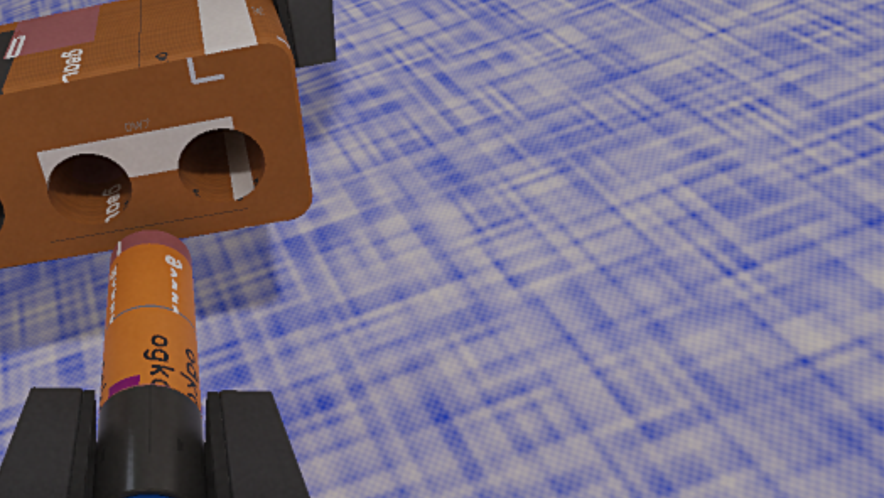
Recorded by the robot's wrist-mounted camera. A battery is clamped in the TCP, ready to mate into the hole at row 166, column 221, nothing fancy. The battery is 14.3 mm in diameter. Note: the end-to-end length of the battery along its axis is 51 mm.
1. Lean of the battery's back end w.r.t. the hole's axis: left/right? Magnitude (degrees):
0 deg
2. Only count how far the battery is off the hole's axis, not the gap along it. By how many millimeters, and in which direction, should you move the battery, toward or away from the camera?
16 mm toward the camera
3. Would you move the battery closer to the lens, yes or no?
Yes
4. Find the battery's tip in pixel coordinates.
(150, 261)
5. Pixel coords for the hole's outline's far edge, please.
(222, 202)
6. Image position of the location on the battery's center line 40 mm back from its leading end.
(150, 457)
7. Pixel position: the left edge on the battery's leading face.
(110, 263)
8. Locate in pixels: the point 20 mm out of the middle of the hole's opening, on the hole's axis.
(231, 239)
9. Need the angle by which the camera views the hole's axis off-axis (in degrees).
33 deg
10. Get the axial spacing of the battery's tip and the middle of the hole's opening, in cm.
0.4 cm
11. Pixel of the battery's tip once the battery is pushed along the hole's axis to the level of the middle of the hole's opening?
(150, 247)
